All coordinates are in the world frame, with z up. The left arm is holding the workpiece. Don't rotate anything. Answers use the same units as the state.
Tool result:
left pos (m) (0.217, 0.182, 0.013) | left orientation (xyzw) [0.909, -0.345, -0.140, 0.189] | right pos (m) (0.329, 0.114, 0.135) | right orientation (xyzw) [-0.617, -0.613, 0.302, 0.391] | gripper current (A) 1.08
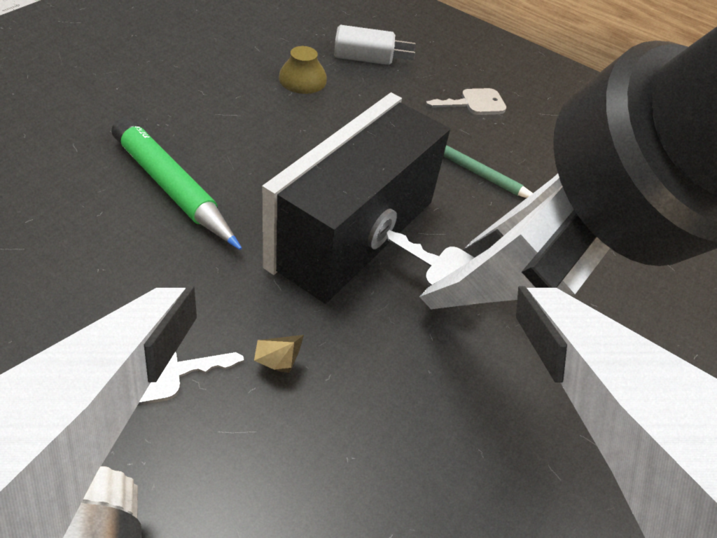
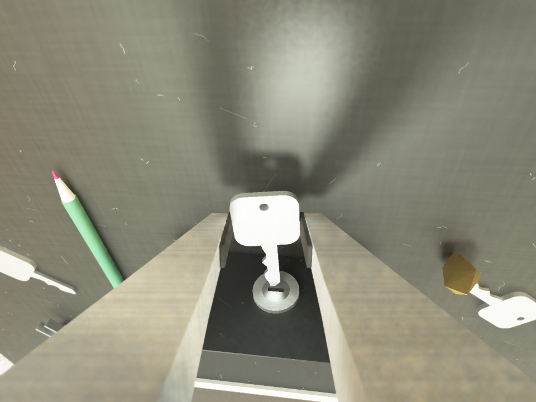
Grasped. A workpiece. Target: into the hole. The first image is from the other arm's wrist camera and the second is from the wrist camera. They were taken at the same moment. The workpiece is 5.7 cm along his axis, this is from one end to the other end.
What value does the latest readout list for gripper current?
1.08 A
